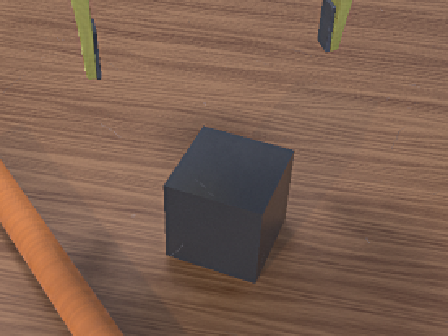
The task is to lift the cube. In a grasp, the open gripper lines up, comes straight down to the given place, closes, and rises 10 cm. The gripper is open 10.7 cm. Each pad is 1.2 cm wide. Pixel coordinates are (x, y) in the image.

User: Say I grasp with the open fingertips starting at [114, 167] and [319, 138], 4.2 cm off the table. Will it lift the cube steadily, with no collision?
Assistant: No
